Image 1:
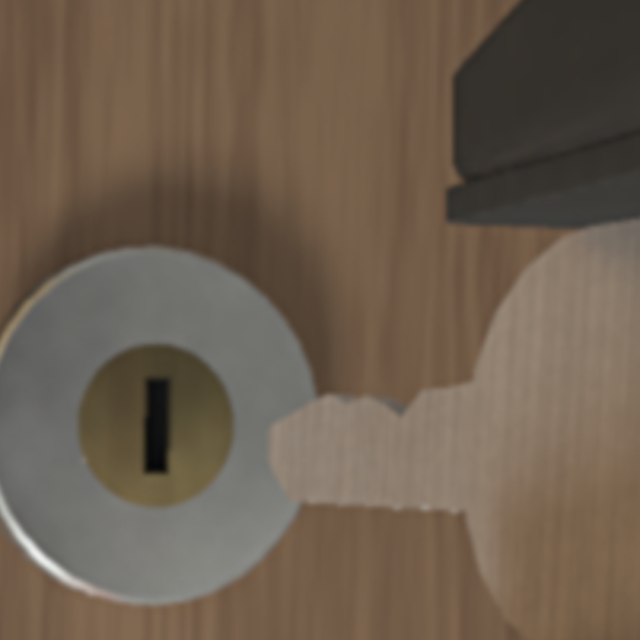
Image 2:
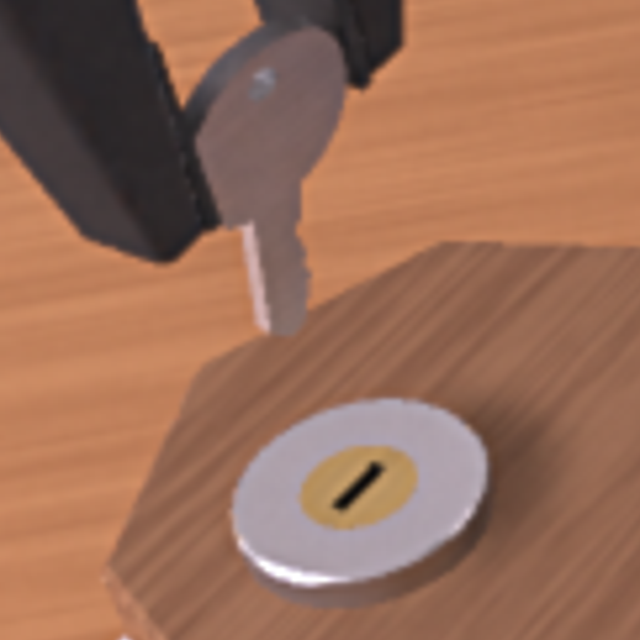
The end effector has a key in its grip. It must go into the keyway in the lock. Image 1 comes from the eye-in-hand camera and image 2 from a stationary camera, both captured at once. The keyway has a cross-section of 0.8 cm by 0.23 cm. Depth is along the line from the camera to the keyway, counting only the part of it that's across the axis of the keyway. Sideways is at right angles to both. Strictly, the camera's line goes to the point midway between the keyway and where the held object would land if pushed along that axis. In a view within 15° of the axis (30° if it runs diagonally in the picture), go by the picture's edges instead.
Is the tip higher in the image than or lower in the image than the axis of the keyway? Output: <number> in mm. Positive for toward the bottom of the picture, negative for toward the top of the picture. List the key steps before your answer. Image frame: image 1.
Tip at [280, 444], keyway at [156, 425]
Gap along the axis ≈ 27.8 mm
Pushed straight in, it lands at [155, 444]
Its miss has a component of 18.9 px toward the bottom of the picture
Scale that way ≈ 12.12 px/mm
Offset = 18.9 / 12.12 = 1.6 mm
Answer: 1.6

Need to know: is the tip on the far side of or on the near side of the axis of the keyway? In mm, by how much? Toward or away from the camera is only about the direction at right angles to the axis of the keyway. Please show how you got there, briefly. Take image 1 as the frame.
Image 1: tip at [280, 444], keyway at [156, 425]
Image 2: tip at [290, 326], keyway at [358, 486]
Let g be the gap along the axis, d the offset away from image 1's camera, and s the offset downward in image 1
s ≈ 1.6 mm
In image 1 it looks 8.4 mm out along the axis: 0.31 g + 0.95 d - 0.02 s = 8.4
In image 2 it looks 19.6 mm out along the axis: 0.73 g - 0.53 d - 0.44 s = 19.6
Solving: g = 27.7 mm, d = -0.2 mm
Answer: Near side, 0.2 mm

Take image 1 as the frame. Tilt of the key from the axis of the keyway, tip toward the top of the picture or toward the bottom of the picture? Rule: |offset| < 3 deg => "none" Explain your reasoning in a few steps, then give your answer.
Tip at [280, 444]
30 mm back along its center line: [584, 445]
If it were straight, that would be at [496, 443]
The difference has a component of 3.8 px toward the bottom of the picture
At about 19.07 px/mm, that's 3.8 / 19.07 = 0.2 mm
Its back end leans asin(0.2 / 30) = 0° that way
Answer: none

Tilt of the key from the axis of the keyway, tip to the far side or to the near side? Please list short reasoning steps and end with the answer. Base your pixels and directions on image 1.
If it were straight, the key would be seen about 22° from end-on
It's seen about 32° from end-on
Its back end leans 32 - 22 = 10° to the far side, so its tip points to the near side
Answer: Near side
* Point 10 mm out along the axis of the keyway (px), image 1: [196, 424]
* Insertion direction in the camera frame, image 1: [-0.29, 0.00, 0.96]
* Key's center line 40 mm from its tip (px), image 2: [252, 79]
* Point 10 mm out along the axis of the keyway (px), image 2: [338, 427]
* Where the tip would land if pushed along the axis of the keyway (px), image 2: [349, 495]
